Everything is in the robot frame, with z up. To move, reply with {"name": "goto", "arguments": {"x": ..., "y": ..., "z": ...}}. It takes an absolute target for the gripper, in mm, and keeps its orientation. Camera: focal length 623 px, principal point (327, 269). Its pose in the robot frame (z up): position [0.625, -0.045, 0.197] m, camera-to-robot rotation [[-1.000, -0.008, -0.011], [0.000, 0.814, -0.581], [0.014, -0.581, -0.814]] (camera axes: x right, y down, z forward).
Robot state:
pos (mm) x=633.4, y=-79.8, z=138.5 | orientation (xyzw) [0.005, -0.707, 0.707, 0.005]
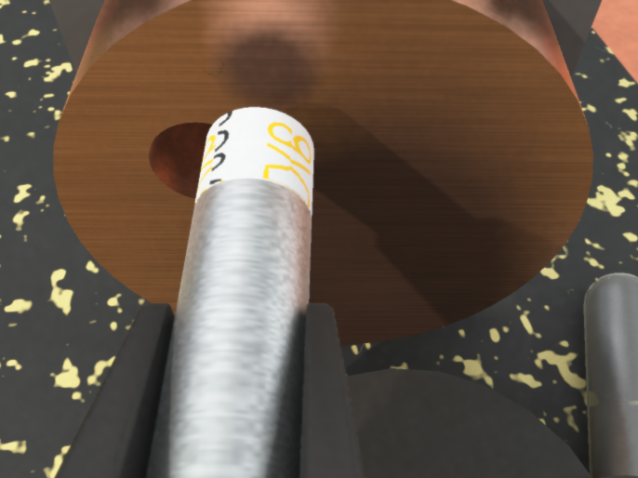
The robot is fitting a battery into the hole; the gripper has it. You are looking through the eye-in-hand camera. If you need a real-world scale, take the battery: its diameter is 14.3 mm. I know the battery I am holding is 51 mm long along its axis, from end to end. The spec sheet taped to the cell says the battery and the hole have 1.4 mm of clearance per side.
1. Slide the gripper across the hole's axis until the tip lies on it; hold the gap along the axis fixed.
{"name": "goto", "arguments": {"x": 643.6, "y": -79.8, "z": 126.8}}

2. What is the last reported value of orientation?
[0.005, -0.707, 0.707, 0.005]
